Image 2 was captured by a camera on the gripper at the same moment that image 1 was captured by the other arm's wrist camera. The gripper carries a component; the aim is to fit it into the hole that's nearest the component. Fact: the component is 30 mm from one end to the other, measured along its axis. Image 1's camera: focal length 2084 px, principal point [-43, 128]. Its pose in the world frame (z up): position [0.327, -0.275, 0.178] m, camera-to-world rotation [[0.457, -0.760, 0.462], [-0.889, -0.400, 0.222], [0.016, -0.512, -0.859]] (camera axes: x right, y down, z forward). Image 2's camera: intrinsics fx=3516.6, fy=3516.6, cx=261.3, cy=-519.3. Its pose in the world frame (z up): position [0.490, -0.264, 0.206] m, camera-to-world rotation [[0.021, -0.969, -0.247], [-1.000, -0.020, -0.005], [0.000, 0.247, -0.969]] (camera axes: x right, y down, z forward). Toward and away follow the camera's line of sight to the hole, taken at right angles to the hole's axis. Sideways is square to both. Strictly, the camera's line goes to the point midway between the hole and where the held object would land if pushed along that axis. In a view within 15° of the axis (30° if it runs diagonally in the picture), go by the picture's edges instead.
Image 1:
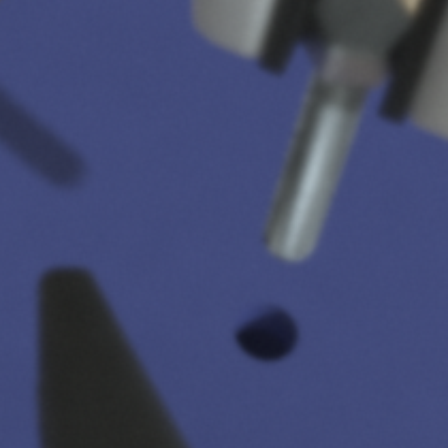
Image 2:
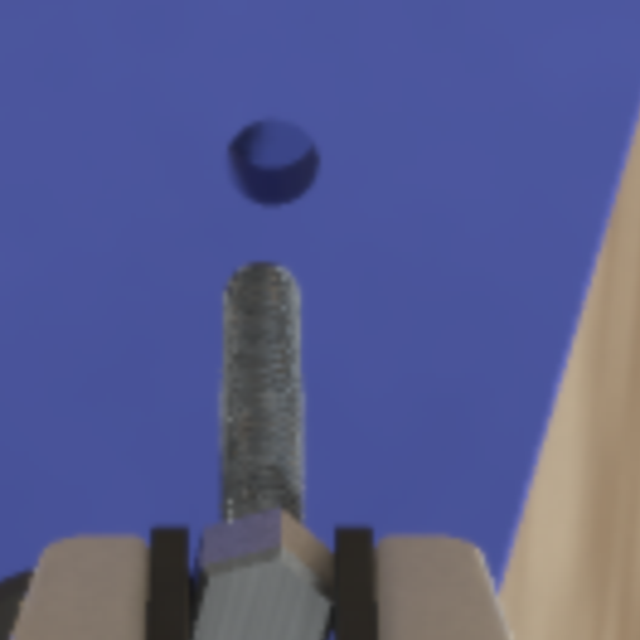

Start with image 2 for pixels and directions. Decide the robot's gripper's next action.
Move the component 0.6 mm right. Then slide it straight in.
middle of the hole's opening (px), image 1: [265, 332]
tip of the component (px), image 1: [288, 239]
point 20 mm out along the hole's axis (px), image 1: [305, 215]
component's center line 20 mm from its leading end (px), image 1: [334, 100]
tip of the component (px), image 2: [261, 293]
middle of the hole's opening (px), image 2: [272, 162]
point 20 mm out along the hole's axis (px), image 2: [273, 334]
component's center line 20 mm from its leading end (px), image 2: [261, 496]
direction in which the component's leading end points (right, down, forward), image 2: [0.00, -0.25, 0.97]
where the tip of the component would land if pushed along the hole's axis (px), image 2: [261, 162]
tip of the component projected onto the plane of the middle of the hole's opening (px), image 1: [259, 328]
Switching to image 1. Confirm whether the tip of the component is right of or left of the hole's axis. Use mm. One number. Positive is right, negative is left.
-0.6
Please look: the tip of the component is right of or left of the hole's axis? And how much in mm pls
0.6 mm left
